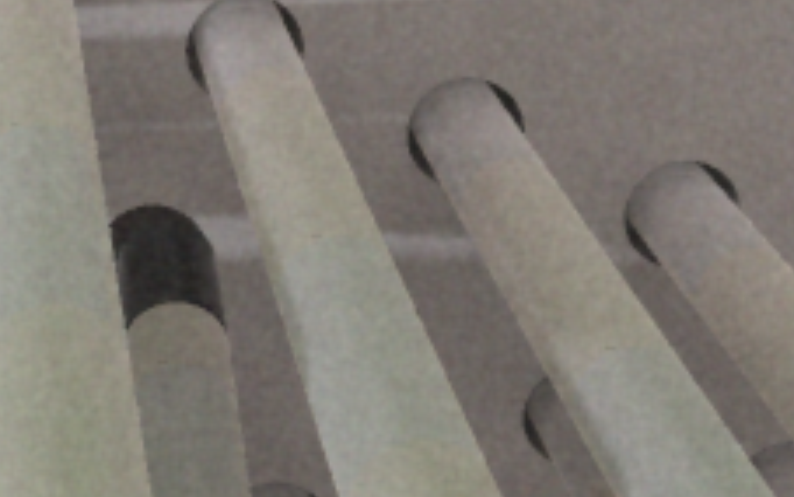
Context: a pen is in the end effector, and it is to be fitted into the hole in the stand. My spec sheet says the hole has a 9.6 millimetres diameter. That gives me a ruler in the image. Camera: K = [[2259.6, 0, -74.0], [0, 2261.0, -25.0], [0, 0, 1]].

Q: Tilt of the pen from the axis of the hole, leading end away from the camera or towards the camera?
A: towards
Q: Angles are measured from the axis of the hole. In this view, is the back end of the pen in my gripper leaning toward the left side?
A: Yes
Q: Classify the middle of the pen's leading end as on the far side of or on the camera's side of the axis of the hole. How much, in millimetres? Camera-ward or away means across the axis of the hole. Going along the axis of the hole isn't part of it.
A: camera's side, 6.1 mm
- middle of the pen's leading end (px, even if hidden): (166, 258)
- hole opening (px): (152, 258)
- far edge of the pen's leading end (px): (172, 290)
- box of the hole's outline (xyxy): [94, 204, 209, 310]
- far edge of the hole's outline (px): (162, 309)
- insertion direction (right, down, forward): [0.02, -0.27, 0.96]
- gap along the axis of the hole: 14.8 mm
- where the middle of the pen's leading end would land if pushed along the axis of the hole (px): (151, 189)
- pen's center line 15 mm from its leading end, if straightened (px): (184, 341)
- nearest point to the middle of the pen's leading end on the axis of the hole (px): (166, 332)
